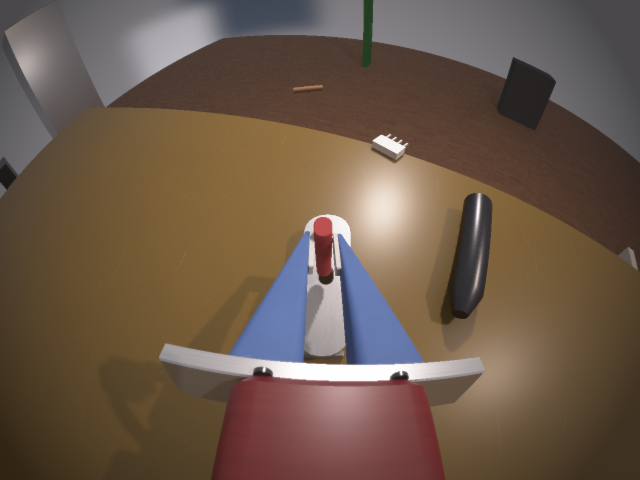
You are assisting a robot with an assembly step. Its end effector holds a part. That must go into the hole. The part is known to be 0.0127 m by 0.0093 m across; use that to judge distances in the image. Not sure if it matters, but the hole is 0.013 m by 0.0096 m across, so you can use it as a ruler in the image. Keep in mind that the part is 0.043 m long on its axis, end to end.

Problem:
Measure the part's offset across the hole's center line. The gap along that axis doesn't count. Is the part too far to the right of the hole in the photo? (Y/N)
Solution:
N
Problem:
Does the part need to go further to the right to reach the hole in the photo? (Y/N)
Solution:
Y
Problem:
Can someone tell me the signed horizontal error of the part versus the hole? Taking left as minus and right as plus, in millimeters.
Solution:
-1.1 mm
